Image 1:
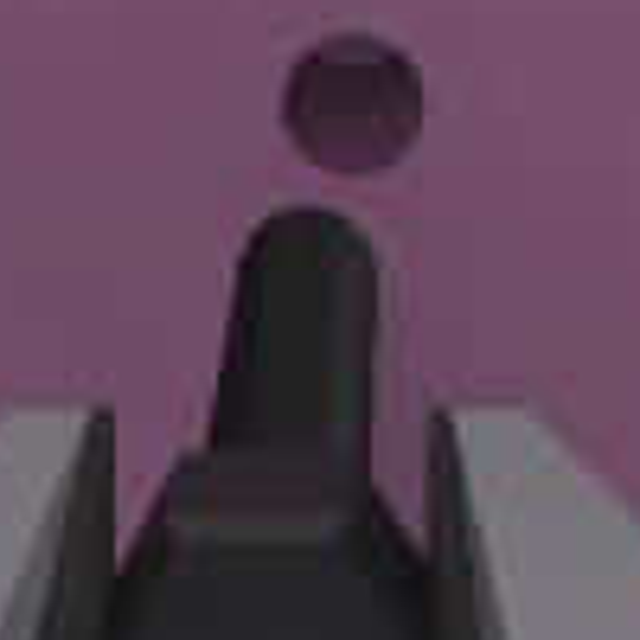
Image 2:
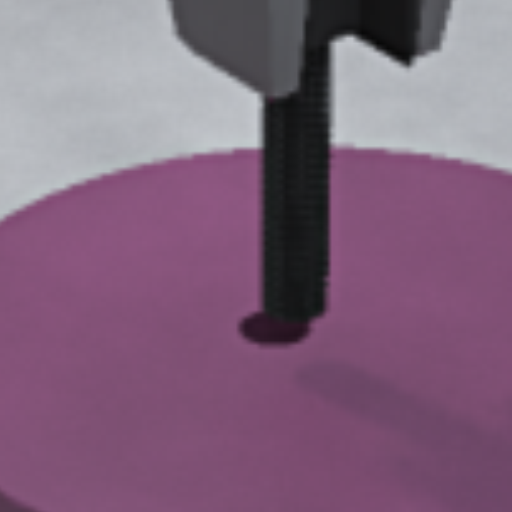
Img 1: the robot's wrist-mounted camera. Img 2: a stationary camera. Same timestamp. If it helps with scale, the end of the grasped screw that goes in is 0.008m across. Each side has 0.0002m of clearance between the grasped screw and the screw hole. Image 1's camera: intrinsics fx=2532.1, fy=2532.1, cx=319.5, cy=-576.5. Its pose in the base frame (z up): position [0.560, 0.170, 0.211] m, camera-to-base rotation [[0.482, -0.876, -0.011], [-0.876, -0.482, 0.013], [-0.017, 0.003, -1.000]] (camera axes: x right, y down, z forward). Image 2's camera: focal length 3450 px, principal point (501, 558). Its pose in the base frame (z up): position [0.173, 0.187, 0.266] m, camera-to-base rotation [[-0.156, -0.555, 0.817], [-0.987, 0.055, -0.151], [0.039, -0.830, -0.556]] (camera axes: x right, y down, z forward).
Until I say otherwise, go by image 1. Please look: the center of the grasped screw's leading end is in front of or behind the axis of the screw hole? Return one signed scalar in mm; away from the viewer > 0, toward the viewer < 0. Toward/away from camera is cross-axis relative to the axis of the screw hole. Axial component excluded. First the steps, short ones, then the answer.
Image 1: leading end at (307, 271), screw hole at (353, 104)
Image 2: leading end at (294, 306), screw hole at (275, 327)
Let g be the gap along the axis, d the offset away from image 1's camera, and s the offset to the right in image 1
s ≈ -2.2 mm
In image 1 it looks 9.1 mm out along the axis: 0.26 g + 0.96 d + 0.03 s = 9.1
In image 2 it looks 2.4 mm out along the axis: 0.87 g - 0.42 d + 0.27 s = 2.4
Solving: g = 7.1 mm, d = 7.6 mm
Answer: 7.6
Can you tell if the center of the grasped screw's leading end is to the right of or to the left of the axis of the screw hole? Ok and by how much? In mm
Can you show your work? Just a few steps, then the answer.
Leading end at (307, 271), screw hole at (353, 104)
Gap along the axis ≈ 7.2 mm
Pushed straight in, it lands at (310, 230)
Its miss has a component of 37.9 px to the left
Scale that way ≈ 16.95 px/mm
Offset = 37.9 / 16.95 = 2.2 mm
Answer: Left, 2.2 mm
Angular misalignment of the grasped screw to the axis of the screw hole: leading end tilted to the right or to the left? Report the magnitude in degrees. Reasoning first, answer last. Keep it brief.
Leading end at (307, 271)
30 mm back along its center line: (280, 524)
If it were straight, that would be at (293, 500)
The difference has a component of 11.4 px to the left
At about 22.55 px/mm, that's 11.4 / 22.55 = 0.5 mm
Its back end leans asin(0.5 / 30) = 1° that way, so its leading end points to the right
Answer: Right, 1 degree
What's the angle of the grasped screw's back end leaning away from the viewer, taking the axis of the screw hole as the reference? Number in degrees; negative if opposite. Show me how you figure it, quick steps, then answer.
If it were straight, the grasped screw would be seen about 19° from end-on
It's seen about 21° from end-on
Its back end leans 21 - 19 = 2° away from the viewer, so its leading end points toward the viewer
Answer: 2
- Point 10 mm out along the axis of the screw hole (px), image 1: (352, 154)
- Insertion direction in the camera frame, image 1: [0.02, 0.00, 1.00]
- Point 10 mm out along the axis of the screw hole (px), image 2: (275, 252)
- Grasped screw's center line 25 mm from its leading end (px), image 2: (296, 112)
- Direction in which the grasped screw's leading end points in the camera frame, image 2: [-0.05, 0.81, 0.59]
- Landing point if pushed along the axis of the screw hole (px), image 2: (293, 361)
